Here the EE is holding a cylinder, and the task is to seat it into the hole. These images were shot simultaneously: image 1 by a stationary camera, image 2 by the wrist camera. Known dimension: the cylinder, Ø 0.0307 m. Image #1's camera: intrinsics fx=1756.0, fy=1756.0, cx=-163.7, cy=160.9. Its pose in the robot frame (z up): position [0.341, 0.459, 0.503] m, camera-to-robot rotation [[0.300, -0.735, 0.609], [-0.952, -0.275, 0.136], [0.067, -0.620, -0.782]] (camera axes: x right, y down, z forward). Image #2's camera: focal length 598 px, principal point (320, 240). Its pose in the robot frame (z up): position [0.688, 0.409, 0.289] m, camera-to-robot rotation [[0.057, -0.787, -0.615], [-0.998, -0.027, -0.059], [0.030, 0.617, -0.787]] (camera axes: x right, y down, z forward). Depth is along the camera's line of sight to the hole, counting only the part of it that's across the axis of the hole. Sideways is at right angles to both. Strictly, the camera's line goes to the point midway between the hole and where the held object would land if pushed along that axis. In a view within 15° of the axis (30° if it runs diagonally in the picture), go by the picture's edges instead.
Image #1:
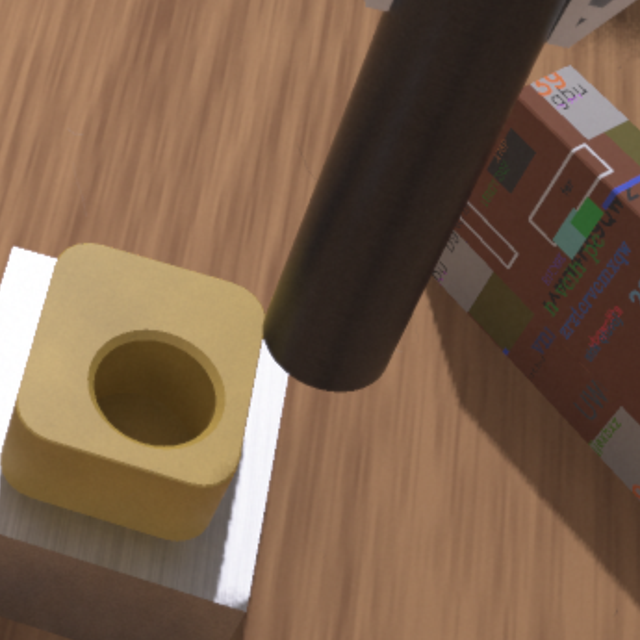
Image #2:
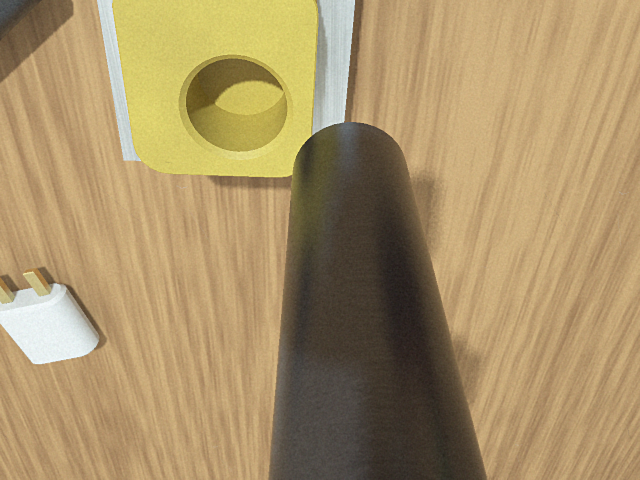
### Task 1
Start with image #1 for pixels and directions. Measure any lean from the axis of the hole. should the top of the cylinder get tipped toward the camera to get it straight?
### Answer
yes
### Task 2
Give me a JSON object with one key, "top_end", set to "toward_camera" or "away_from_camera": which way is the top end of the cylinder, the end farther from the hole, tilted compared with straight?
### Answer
{"top_end": "away_from_camera"}
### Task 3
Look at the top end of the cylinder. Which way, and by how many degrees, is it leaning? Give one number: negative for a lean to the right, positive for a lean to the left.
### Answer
+2°
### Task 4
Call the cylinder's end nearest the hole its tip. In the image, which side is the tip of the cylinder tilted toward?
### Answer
Right
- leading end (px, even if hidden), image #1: (324, 344)
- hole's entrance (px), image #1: (156, 388)
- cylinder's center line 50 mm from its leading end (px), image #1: (382, 210)
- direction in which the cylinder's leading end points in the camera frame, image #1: [-0.05, 0.67, 0.74]
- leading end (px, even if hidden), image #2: (349, 172)
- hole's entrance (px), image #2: (236, 110)
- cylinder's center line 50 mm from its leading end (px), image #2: (359, 290)
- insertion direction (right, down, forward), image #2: [-0.03, -0.62, 0.79]
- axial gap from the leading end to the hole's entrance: 37.4 mm
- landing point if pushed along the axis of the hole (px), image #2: (341, 110)
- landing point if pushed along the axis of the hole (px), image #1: (283, 421)
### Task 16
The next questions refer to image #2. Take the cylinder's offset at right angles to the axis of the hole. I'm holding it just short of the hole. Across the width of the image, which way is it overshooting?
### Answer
To the right.
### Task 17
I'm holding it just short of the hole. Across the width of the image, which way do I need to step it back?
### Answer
To the left.
